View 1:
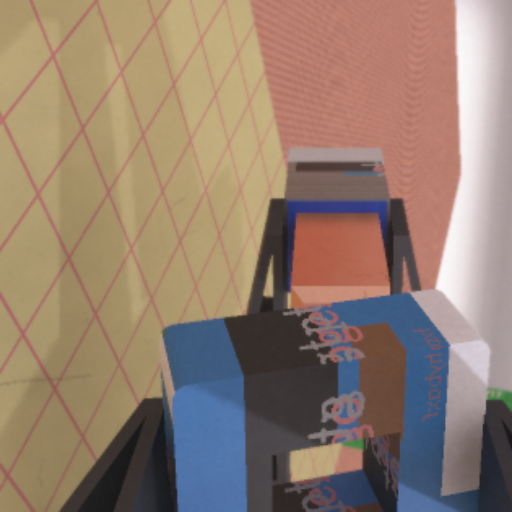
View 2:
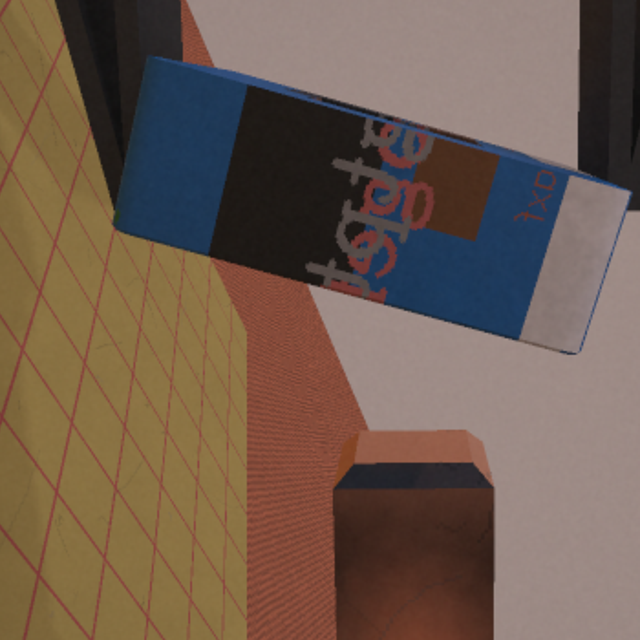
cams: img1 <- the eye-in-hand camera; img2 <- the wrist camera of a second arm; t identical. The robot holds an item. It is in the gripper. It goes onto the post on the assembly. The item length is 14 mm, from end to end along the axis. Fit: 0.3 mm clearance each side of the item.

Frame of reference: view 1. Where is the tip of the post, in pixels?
(340, 337)
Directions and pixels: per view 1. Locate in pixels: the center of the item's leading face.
(307, 430)
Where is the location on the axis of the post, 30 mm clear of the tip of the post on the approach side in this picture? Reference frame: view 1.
(345, 455)
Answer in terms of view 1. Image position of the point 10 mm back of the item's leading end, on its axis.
(328, 478)
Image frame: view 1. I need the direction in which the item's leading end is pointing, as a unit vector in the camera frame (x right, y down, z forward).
[-0.26, -0.30, 0.92]
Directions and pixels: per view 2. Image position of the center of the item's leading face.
(360, 258)
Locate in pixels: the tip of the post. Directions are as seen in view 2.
(413, 445)
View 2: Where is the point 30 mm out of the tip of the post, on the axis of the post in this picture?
(409, 153)
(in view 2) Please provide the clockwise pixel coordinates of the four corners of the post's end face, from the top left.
(359, 430), (466, 429), (472, 462), (353, 463)
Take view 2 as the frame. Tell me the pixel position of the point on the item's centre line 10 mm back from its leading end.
(387, 158)
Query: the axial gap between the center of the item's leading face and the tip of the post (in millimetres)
20.0 mm
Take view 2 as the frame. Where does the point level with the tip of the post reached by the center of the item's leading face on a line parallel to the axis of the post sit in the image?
(364, 455)
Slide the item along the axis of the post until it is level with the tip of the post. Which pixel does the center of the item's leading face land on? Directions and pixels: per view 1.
(309, 355)
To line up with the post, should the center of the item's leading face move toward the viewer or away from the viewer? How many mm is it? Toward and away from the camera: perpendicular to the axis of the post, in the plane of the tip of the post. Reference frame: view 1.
Toward, 3.2 mm
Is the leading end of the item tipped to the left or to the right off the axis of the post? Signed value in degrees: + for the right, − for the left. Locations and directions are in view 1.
-16
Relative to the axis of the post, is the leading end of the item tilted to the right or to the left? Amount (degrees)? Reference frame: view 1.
Left, 16 degrees
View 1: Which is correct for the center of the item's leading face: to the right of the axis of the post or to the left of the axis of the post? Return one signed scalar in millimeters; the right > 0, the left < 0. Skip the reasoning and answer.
-5.0
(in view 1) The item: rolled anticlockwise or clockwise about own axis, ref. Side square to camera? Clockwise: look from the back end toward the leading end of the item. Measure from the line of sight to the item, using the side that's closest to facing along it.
Clockwise
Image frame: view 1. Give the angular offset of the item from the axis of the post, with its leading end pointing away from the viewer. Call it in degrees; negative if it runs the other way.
-3
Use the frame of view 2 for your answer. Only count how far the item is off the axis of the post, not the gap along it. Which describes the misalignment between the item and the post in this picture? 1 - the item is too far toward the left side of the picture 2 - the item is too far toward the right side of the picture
1
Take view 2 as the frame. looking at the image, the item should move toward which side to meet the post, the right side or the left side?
the right side
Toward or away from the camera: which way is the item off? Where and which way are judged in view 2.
Toward the camera
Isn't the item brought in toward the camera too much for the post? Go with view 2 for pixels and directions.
Yes
